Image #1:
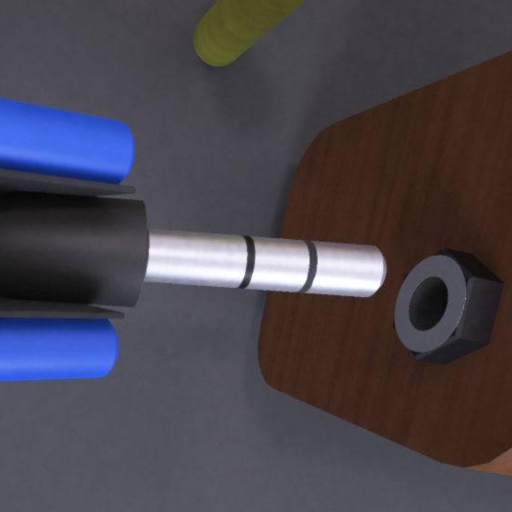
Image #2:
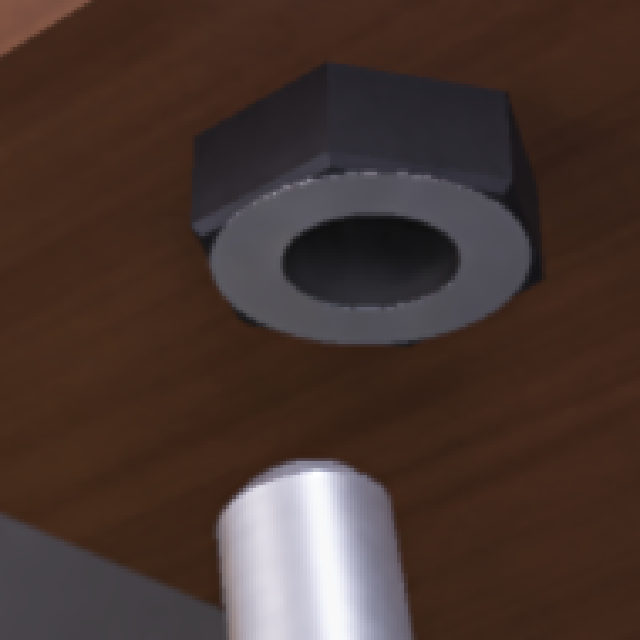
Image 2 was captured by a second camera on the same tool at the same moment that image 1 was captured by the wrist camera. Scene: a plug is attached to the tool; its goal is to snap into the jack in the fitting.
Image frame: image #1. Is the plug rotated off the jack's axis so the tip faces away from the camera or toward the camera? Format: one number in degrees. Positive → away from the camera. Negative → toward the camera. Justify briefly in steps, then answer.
If it were straight, the plug would be seen about 58° from end-on
It's seen about 61° from end-on
Its back end leans 61 - 58 = 3° away from the camera, so its tip points toward the camera
Final answer: -3
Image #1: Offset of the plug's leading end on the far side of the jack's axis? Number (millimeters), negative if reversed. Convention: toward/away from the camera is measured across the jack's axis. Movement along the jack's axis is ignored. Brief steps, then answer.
Image #1: tip at (376, 272), jack at (427, 303)
Image #2: tip at (301, 492), jack at (370, 261)
Let g be the gap along the axis, d the offset away from image #1's camera, and s the offset downward in image #1
s ≈ -2.5 mm
In image #1 it looks 6.4 mm out along the axis: 0.8 g + 0.59 d + 0.01 s = 6.4
In image #2 it looks -2.8 mm across the axis (right is positive): 0.6 d + 0.8 s = -2.8
Solving: g = 9.0 mm, d = -1.3 mm
Final answer: -1.3
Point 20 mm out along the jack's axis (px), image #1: (283, 274)
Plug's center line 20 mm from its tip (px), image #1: (217, 260)
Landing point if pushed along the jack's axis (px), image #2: (301, 270)
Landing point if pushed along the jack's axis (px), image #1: (440, 285)
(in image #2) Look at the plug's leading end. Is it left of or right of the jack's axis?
Left
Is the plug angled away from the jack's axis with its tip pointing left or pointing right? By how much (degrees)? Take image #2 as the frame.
Left, 7°
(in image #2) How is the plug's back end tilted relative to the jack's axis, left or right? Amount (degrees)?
Right, 7°
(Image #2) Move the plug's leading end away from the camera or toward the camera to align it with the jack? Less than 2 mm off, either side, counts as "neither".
neither
